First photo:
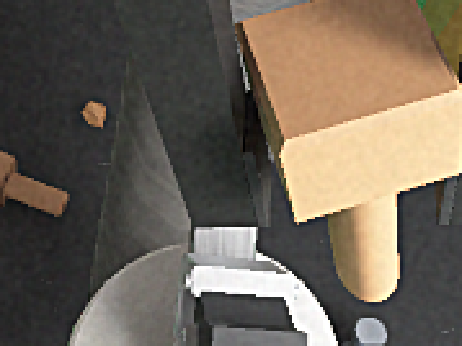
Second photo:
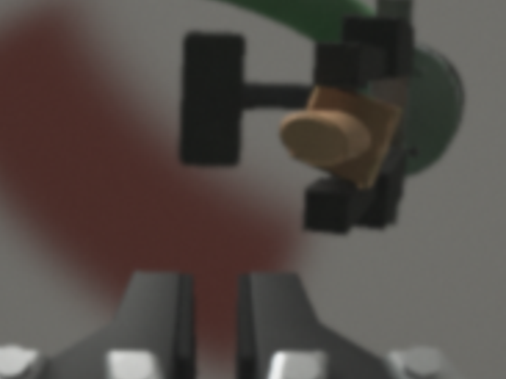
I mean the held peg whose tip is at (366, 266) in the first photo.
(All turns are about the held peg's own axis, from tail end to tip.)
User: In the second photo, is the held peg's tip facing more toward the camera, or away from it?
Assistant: Toward
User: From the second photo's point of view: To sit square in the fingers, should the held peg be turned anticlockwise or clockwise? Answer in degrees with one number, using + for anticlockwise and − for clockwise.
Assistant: +17
